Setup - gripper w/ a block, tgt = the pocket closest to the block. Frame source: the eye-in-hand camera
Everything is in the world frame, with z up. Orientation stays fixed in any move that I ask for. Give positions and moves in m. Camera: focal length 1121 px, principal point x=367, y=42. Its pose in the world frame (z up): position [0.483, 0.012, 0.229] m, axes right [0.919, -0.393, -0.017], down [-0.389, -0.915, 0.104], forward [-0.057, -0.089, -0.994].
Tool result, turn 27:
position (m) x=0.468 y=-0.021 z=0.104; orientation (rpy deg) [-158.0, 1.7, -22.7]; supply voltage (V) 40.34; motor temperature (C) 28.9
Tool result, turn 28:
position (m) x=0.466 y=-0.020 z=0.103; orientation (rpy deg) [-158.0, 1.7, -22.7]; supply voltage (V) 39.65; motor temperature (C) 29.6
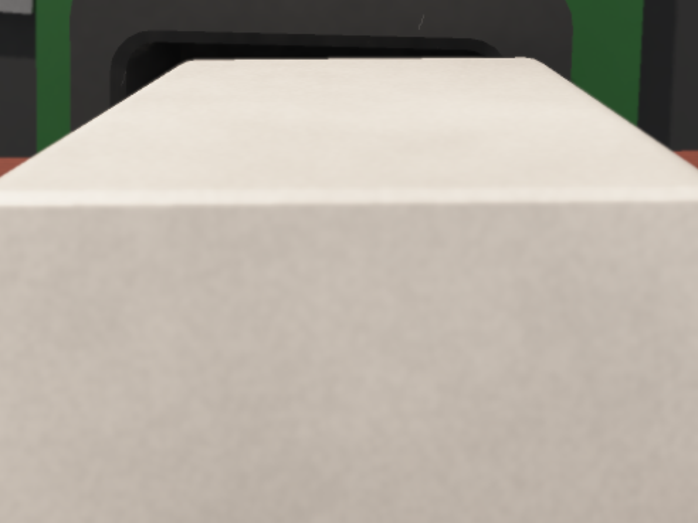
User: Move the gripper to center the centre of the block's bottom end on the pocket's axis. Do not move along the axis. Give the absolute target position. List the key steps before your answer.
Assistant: Now at x=0.466 y=-0.020 z=0.103
Move by x=-0.007 y=0.004 z=0.000
x: 0.466 - 0.007 = 0.459
y: -0.020 + 0.004 = -0.016
z: 0.103 + 0.000 = 0.103
Answer: x=0.459 y=-0.016 z=0.103
